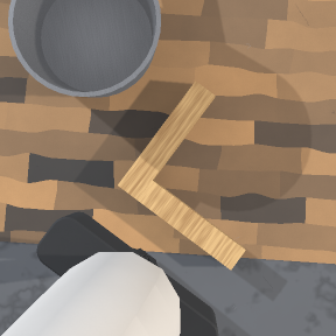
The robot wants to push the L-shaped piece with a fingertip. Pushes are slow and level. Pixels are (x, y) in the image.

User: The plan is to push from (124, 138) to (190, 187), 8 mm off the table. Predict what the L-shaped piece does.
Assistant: It slides along with almost no turn.
